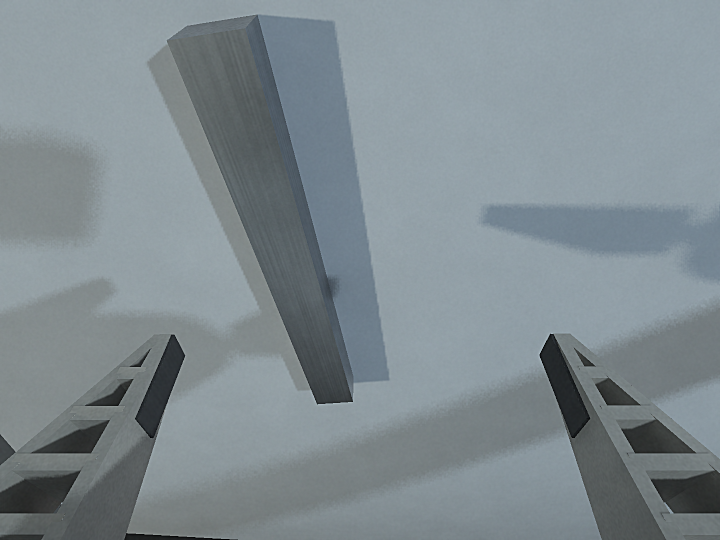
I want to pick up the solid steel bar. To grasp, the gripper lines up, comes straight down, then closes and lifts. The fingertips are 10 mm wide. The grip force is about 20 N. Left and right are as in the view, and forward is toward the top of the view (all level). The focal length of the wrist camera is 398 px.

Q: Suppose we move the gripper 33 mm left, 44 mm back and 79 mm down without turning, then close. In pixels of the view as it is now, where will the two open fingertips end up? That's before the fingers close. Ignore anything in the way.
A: [194, 270] and [401, 270]

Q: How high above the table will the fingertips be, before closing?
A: 6 mm

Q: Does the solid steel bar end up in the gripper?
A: Yes

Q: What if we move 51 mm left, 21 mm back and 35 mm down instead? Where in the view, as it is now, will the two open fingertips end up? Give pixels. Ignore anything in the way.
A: [96, 302] and [366, 302]

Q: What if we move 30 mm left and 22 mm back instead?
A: [109, 385] and [430, 385]

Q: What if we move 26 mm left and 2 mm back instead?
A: [94, 348] and [453, 348]

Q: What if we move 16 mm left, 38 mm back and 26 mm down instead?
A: [192, 347] and [453, 347]

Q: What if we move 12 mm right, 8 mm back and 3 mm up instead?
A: [224, 368] and [577, 367]

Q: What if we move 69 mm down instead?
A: [235, 209] and [488, 208]

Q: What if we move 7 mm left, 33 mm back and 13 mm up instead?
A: [177, 437] and [504, 437]
